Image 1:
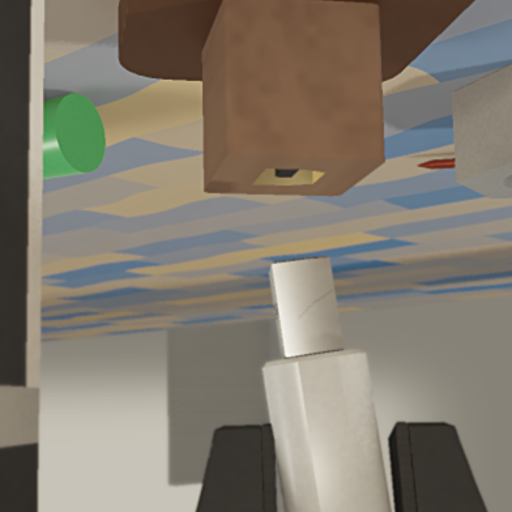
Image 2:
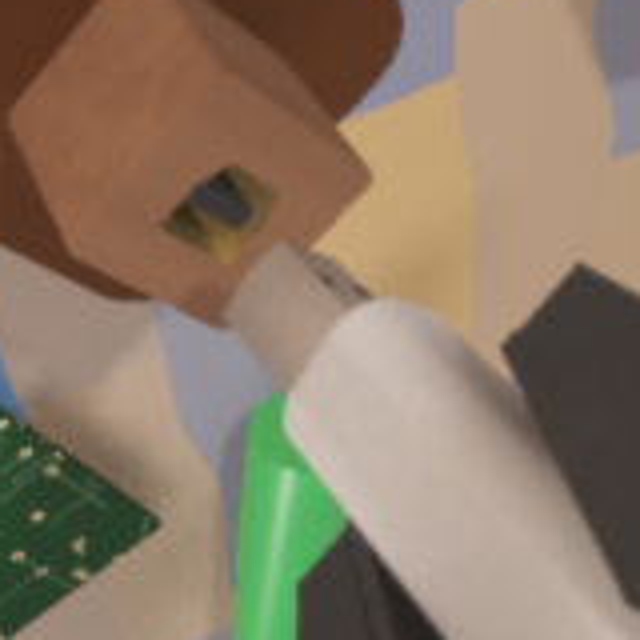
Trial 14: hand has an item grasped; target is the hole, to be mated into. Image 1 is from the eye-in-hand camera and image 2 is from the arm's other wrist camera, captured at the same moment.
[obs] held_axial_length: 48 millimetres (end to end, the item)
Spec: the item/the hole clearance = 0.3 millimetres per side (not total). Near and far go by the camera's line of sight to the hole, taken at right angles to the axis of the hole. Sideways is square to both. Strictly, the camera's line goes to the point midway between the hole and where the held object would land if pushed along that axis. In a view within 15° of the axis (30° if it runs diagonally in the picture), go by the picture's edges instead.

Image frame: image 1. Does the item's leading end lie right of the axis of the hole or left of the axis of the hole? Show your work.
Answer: Tip at [298, 262], hole at [289, 177]
Gap along the axis ≈ 11.2 mm
Pushed straight in, it lands at [296, 177]
Its miss has a component of 7.1 px right
Scale that way ≈ 7.77 px/mm
Offset = 7.1 / 7.77 = 0.9 mm
Final answer: right
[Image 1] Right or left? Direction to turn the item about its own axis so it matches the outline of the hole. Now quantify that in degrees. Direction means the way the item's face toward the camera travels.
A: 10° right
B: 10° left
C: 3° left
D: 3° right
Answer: A
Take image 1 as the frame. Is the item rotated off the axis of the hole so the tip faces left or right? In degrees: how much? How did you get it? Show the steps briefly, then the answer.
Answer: Tip at [298, 262]
30 mm back along its center line: [335, 501]
If it were straight, that would be at [304, 504]
The difference has a component of 31.1 px right
At about 8.16 px/mm, that's 31.1 / 8.16 = 3.8 mm
Its rear end leans asin(3.8 / 30) = 7° that way, so its tip points left
Final answer: left, 7°
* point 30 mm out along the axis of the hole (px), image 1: [295, 412]
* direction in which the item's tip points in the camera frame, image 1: [-0.14, -0.98, 0.14]
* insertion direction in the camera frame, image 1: [-0.02, -0.99, 0.14]
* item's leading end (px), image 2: [282, 287]
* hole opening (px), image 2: [224, 212]
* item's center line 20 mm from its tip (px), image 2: [422, 442]
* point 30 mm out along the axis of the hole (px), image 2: [386, 468]
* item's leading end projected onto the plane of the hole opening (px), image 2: [229, 204]
